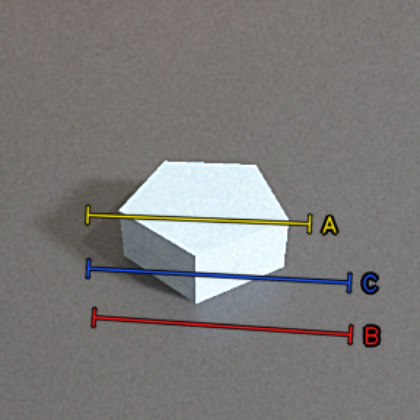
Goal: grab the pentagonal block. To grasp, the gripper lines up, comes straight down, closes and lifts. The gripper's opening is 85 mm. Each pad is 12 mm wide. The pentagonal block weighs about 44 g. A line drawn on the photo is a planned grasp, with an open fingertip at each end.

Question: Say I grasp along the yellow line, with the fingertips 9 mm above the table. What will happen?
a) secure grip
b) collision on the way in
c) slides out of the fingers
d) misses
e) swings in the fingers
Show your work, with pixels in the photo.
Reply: Open fingertips: (87, 215) and (309, 223)
Way in: clear.
The fingers overlap it by 12 mm from their tips.
Width at the pads: 54 mm
Once gripped, the pads press on it about 20° from head-on.
Weight: about 44 g
Center of mass: (204, 222), 3 mm horizontally from the middle of where it's gripped
The pads can hold that.
Answer: a
